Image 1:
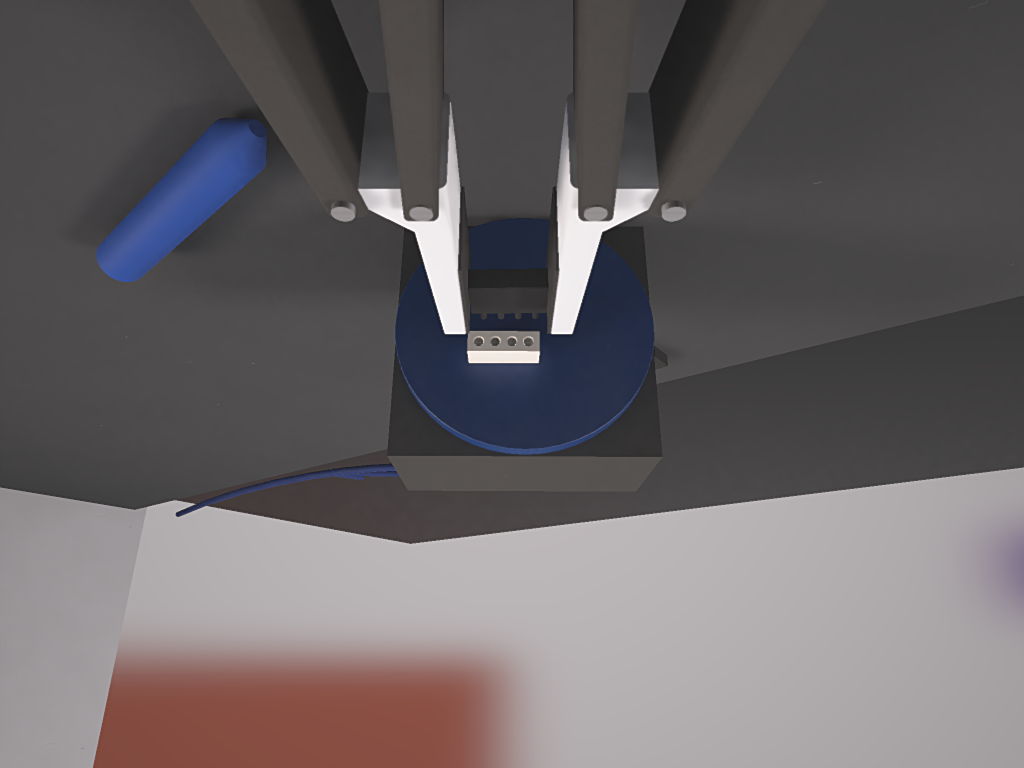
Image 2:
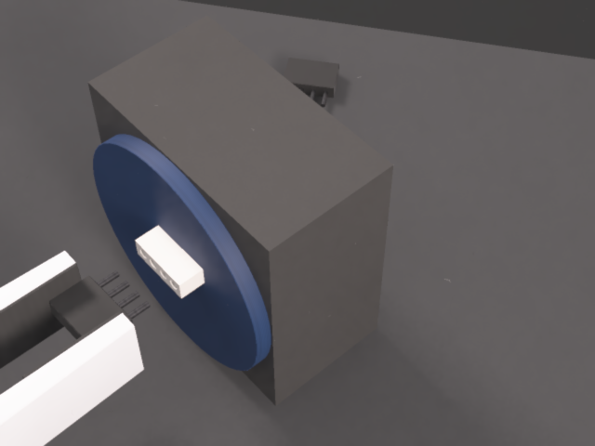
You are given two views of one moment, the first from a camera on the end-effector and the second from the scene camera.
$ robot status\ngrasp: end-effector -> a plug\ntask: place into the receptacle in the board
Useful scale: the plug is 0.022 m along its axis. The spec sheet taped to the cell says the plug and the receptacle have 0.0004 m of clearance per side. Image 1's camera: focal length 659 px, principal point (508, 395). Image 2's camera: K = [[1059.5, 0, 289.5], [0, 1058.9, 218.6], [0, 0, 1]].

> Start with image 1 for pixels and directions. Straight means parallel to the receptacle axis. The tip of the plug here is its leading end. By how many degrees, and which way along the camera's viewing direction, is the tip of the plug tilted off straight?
2° away from the camera
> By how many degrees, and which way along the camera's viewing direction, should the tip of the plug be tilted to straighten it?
2° toward the camera
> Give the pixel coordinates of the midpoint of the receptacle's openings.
(503, 341)
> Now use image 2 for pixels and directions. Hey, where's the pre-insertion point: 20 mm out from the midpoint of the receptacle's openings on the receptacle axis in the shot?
(102, 305)
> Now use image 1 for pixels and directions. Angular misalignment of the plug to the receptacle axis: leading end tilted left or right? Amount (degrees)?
Right, 1 deg
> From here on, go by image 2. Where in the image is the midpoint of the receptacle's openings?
(158, 269)
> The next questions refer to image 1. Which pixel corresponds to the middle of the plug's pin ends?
(509, 316)
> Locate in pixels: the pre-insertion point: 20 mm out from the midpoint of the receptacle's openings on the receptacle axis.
(503, 309)
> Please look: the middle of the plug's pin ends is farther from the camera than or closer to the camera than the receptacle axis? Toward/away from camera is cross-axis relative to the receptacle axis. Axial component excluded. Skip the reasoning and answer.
Farther
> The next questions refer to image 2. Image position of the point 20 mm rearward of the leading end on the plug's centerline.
(77, 325)
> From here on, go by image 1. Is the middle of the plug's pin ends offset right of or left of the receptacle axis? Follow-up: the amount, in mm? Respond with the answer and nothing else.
Right, 1.9 mm
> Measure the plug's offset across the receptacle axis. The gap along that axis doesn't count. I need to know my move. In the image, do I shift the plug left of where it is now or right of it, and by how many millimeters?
Left of it, 1.9 mm
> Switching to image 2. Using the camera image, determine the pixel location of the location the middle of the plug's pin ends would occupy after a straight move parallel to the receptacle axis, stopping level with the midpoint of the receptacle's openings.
(155, 273)
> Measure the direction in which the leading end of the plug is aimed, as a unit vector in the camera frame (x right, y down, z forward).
[0.74, -0.51, 0.44]
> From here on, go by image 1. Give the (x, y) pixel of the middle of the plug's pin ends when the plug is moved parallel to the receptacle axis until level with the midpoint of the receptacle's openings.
(509, 329)
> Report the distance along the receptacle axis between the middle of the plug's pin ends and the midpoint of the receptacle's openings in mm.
8.6 mm
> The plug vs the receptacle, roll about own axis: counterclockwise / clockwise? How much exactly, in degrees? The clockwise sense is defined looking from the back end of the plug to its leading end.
0 deg
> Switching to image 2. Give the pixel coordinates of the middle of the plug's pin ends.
(132, 288)
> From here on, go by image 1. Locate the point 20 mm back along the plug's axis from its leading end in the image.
(508, 282)
